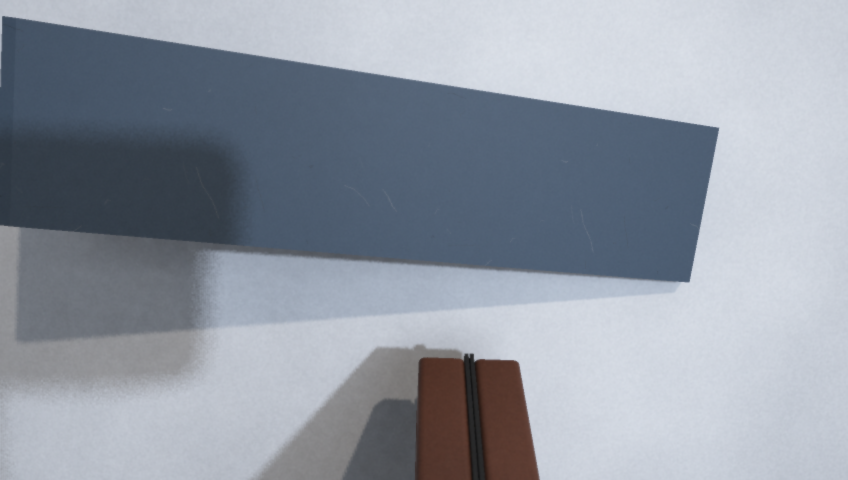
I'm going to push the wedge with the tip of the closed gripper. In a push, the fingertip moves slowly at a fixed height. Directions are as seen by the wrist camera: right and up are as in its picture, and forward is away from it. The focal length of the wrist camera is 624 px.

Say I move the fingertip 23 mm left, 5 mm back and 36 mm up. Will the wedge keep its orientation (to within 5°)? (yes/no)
no
